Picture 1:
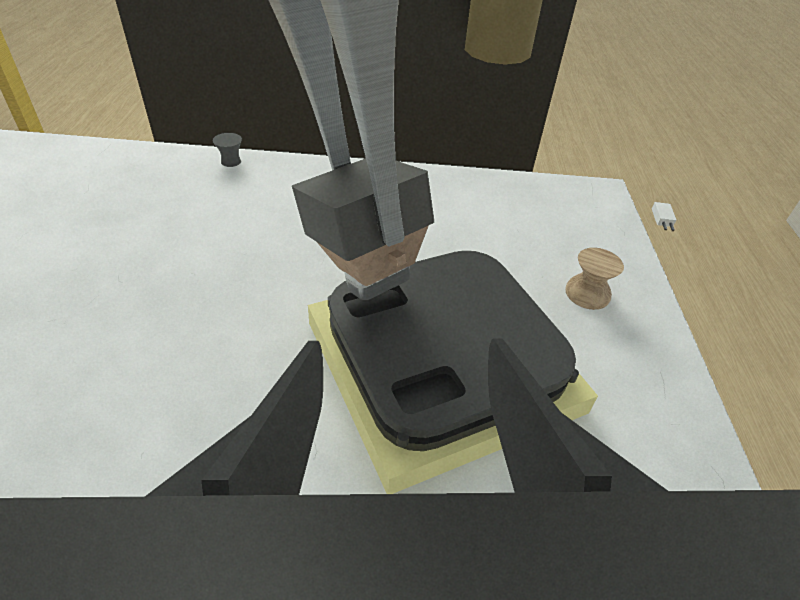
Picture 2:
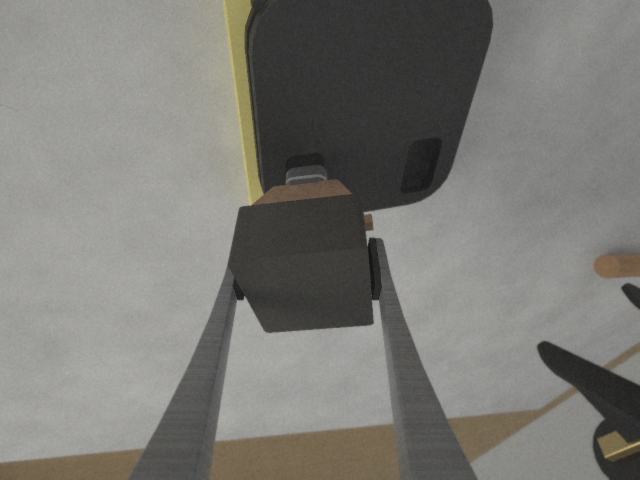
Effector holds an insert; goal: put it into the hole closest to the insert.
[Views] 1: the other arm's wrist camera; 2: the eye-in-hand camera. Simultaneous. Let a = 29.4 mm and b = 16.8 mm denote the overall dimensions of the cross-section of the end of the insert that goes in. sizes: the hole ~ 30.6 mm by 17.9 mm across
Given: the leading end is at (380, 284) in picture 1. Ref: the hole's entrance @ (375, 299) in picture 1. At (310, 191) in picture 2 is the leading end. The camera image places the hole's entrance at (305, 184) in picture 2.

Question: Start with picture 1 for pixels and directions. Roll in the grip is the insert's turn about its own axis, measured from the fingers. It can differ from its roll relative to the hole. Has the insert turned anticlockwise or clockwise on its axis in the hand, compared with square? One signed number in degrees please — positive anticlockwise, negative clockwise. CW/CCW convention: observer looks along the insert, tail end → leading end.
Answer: 9

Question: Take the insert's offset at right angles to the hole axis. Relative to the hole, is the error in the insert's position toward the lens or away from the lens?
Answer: Away from the lens

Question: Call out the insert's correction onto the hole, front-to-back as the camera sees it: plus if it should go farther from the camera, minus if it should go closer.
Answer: -0.9 mm

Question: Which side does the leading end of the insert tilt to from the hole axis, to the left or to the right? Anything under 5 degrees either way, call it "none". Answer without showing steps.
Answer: right

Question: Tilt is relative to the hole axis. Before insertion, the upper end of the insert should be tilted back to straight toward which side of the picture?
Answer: Right

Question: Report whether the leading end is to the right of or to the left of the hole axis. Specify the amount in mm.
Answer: right, 1.9 mm

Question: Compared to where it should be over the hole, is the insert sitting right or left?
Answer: right

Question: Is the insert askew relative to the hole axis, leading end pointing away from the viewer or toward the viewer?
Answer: toward

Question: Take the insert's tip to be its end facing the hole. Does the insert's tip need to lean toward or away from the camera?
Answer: It needs to lean away from the camera.

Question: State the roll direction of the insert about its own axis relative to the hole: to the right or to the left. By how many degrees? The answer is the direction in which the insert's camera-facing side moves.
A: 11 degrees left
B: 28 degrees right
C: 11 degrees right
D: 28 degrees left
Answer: C

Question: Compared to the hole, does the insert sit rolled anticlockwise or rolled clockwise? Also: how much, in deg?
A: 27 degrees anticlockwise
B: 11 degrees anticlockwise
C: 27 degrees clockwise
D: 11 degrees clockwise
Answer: B

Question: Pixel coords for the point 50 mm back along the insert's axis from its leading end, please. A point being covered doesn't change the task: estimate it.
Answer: (360, 188)

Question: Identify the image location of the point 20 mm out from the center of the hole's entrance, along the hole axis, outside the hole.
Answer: (376, 269)

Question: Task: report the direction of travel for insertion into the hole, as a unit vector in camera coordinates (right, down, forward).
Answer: [-0.07, 0.71, 0.70]

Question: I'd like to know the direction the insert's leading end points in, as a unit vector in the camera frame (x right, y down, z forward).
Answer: [0.15, 0.84, 0.53]

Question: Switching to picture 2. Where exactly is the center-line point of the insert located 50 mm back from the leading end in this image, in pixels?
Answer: (308, 286)

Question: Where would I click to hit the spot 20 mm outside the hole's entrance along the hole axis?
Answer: (317, 209)

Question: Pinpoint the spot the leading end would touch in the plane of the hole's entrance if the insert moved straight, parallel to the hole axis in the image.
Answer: (305, 180)

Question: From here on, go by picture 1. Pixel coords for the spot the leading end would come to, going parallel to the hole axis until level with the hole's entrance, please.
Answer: (379, 297)

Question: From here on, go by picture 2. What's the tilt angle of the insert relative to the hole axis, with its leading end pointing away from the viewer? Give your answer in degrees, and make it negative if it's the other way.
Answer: 0
